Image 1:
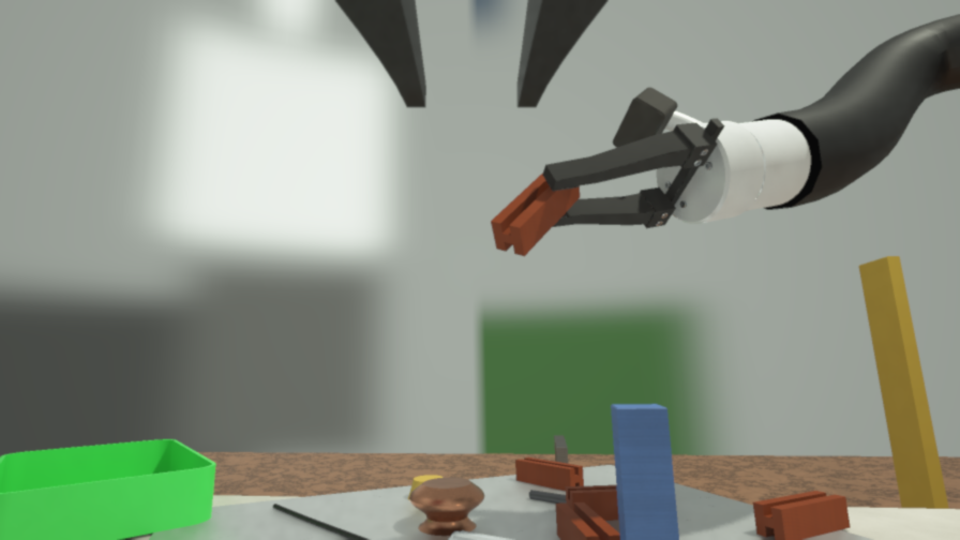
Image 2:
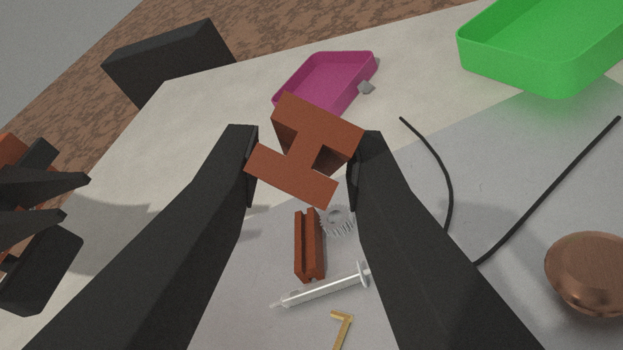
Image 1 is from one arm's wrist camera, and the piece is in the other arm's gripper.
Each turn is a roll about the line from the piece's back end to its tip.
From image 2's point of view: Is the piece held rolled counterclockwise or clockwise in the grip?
clockwise
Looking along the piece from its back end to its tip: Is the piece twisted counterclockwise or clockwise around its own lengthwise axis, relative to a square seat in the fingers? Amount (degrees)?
24.0 deg clockwise
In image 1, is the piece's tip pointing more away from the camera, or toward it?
toward
